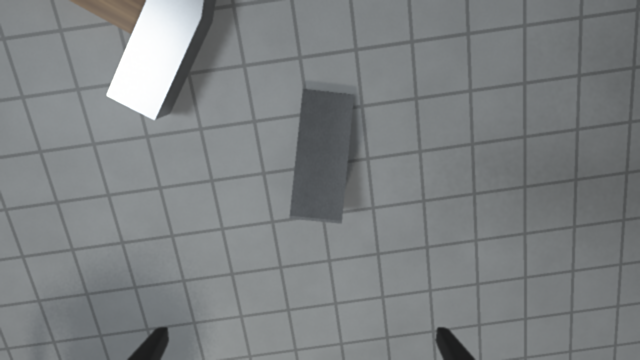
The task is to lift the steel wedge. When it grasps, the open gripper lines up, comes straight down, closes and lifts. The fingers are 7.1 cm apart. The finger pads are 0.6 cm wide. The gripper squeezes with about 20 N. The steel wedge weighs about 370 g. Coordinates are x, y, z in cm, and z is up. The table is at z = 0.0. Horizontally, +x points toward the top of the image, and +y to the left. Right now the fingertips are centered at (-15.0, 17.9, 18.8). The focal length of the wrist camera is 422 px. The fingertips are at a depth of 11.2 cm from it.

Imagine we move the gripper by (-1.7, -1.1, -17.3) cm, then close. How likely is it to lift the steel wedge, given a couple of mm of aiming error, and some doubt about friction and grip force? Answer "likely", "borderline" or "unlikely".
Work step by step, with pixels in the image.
Open fingertips: (268, 194) and (374, 195)
Their height above the table: 1.5 cm
Way in: clear.
The fingers overlap it by 1.4 cm from their tips.
Width at the pads: 3.3 cm
Once gripped, the pads press on it head-on.
Weight: about 370 g
Center of mass: (319, 169), 1.7 cm horizontally from the middle of where it's gripped
The pads can hold that.
Answer: likely
